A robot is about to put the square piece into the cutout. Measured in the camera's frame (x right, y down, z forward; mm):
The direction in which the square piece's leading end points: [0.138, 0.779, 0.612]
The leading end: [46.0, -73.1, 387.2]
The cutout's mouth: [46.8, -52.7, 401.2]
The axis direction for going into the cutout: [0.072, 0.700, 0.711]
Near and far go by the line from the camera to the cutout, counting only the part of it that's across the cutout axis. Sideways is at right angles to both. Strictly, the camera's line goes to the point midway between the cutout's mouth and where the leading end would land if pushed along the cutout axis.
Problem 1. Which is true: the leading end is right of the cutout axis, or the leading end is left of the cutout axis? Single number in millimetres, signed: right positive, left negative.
0

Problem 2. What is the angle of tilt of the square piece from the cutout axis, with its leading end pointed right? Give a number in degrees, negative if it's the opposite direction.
+4.5

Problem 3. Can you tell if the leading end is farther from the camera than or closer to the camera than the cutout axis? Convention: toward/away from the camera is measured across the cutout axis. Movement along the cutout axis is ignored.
farther

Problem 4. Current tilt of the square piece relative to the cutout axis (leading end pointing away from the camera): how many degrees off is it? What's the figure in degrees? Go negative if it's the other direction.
-6.9
